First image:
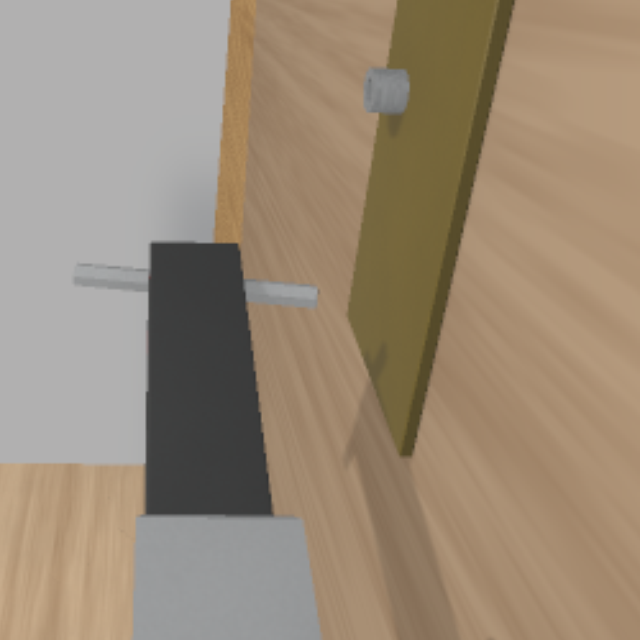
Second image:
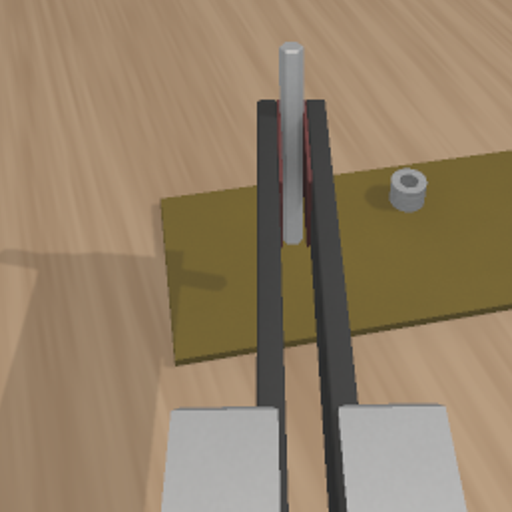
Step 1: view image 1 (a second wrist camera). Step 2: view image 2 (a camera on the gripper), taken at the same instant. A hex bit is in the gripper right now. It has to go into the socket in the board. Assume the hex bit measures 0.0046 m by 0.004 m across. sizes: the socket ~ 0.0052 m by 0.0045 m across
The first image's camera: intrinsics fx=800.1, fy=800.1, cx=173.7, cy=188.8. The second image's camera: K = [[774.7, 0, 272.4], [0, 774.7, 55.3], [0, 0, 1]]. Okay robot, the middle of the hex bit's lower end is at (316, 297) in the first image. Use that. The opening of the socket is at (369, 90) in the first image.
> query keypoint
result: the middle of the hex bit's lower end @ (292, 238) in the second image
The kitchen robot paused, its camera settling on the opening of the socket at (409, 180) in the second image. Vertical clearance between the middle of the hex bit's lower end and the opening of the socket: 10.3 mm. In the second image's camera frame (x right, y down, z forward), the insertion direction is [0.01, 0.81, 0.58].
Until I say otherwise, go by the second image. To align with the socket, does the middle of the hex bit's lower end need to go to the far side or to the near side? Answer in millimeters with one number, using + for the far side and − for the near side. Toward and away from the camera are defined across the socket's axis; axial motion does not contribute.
31.7
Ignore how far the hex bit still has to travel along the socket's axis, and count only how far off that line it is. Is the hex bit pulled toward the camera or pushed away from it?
pulled
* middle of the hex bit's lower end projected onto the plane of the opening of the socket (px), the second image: (292, 270)
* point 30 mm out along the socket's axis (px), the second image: (421, 86)
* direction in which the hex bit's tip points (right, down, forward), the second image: [0.02, 0.87, 0.48]
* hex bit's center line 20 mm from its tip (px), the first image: (213, 287)
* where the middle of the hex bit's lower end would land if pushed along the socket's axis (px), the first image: (369, 298)
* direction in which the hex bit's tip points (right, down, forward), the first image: [0.99, 0.09, -0.06]
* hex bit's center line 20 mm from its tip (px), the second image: (291, 163)
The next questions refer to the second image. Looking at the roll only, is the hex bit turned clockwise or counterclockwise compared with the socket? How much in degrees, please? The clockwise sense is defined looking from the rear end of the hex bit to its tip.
Hard to tell from this view: somewhere between 14° clockwise and 22° counterclockwise. I'd look again from closer, or from another side.
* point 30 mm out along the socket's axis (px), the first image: (218, 85)
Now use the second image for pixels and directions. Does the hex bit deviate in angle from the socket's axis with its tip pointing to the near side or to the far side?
near side
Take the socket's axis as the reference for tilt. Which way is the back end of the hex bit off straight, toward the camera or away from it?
Away from the camera, by 6°.
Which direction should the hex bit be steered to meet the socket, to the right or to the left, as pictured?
It should be steered to the right.
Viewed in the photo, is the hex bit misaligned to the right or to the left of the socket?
Left
